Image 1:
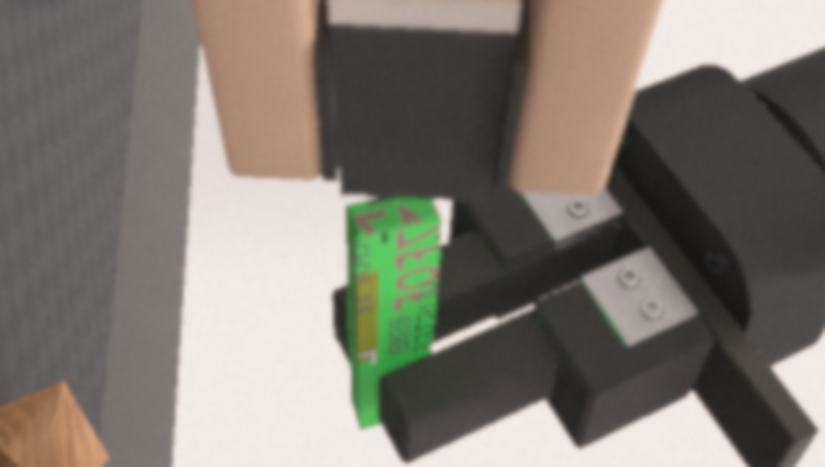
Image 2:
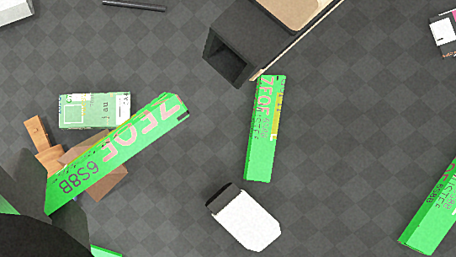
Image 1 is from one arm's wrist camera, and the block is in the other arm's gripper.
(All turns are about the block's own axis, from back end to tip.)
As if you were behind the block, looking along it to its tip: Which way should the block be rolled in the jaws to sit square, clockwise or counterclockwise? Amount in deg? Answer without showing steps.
9 deg clockwise
